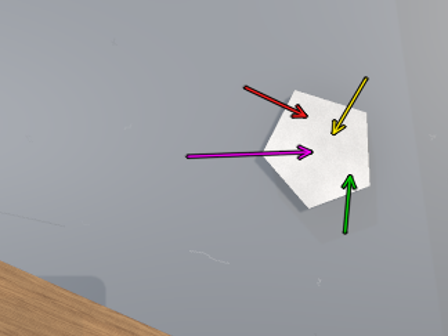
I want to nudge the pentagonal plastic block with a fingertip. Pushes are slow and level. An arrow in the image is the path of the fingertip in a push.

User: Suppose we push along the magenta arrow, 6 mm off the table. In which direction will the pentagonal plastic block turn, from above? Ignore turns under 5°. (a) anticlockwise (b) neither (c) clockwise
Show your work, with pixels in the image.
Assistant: The push goes from [187, 156] to [310, 151].
In the image, it goes mostly right.
The center of mass is at [321, 151].
The push's line passes through the center of mass.
Pushing right, through the center of mass, slides it with almost no turn.
Answer: b
